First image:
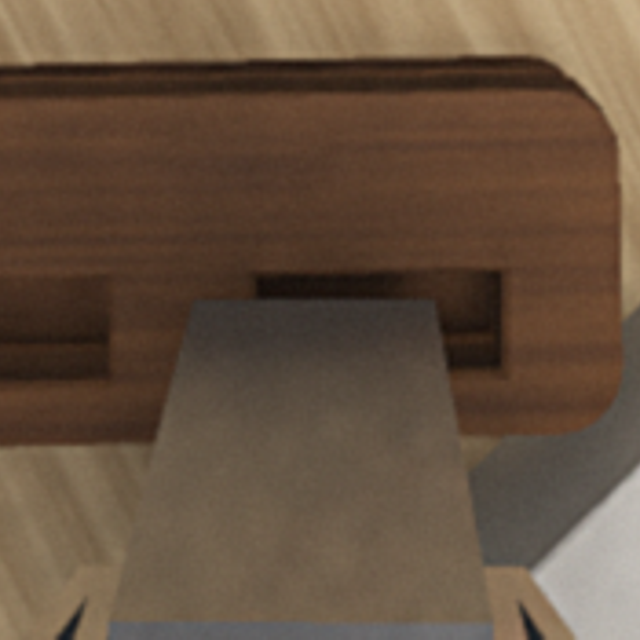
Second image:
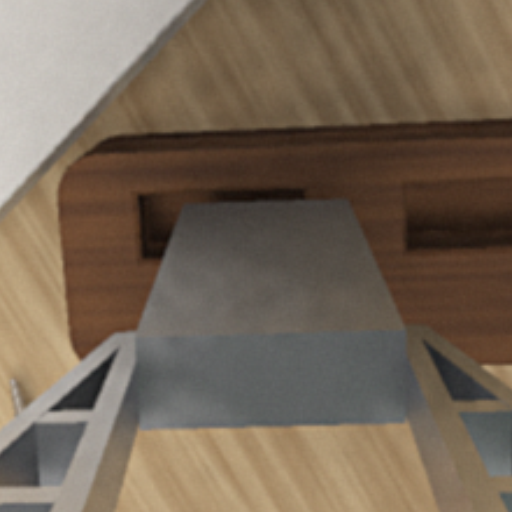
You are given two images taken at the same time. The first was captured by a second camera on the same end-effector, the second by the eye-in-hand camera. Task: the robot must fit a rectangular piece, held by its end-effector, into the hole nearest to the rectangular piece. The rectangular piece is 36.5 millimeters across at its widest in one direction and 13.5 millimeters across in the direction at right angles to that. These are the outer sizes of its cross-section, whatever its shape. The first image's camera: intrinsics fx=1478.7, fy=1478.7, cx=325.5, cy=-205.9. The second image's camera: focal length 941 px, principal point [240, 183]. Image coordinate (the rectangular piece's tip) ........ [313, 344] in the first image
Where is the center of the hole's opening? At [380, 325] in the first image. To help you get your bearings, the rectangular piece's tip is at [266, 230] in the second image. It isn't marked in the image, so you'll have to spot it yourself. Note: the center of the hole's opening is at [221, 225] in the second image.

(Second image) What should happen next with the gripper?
Shift the rectangular piece 10.5 mm left. Then slide it straight in.
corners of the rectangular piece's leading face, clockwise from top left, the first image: [193, 300], [434, 300], [434, 388], [194, 388]
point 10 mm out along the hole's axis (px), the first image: [384, 350]
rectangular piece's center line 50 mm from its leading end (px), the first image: [307, 509]
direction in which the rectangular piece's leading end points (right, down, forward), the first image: [0.01, -0.02, 1.00]
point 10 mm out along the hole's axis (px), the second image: [218, 236]
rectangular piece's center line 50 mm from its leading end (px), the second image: [268, 300]
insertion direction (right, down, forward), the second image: [0.05, -0.20, 0.98]
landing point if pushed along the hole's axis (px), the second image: [267, 223]
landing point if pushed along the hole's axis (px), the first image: [313, 327]
